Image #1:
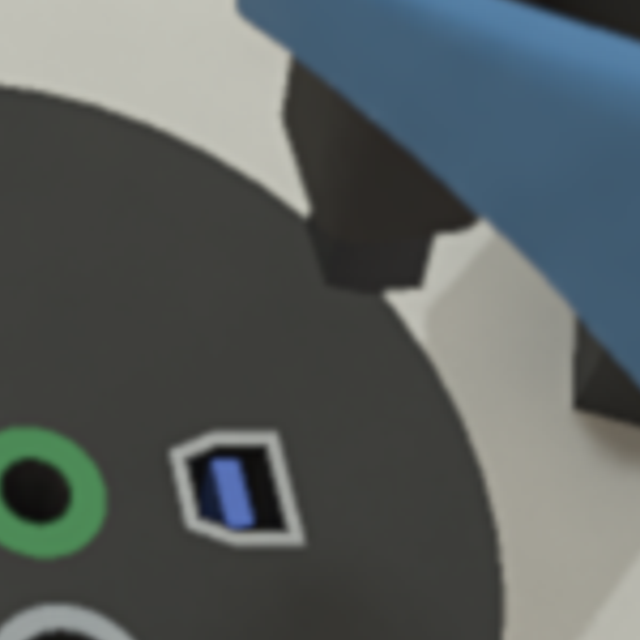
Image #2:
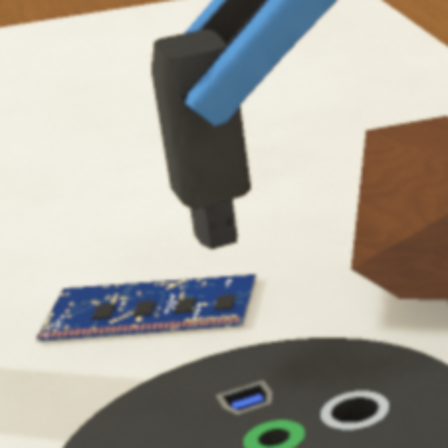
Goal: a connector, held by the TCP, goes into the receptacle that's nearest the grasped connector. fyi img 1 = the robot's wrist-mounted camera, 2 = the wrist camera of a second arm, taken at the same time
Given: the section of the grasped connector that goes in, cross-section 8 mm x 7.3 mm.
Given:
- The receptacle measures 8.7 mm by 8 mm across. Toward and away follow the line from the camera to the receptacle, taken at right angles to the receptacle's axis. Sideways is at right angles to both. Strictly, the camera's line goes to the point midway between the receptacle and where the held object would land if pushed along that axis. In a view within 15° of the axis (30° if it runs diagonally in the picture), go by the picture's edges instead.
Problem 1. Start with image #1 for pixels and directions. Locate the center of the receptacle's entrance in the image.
[234, 488]

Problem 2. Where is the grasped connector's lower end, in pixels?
[360, 252]

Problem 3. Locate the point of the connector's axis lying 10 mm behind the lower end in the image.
[376, 178]

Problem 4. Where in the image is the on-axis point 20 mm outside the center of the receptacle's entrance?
[280, 368]

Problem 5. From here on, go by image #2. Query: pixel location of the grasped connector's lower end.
[218, 239]

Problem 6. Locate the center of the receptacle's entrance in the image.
[246, 398]

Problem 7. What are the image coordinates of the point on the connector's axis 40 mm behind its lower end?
[192, 65]

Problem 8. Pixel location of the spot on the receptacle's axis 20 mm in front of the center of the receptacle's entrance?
[232, 320]

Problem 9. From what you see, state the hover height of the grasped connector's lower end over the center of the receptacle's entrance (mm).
38.2 mm

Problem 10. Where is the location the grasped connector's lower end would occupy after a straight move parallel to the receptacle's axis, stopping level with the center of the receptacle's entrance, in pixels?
[245, 392]

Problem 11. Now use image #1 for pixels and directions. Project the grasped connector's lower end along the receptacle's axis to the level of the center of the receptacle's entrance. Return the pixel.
[263, 493]

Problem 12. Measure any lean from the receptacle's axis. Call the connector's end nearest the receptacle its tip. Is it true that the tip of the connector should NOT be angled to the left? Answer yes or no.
no

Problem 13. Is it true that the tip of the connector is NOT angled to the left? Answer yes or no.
yes

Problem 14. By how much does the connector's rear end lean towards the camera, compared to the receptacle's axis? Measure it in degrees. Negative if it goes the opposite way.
3.1

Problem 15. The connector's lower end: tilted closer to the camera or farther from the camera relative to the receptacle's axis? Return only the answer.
farther
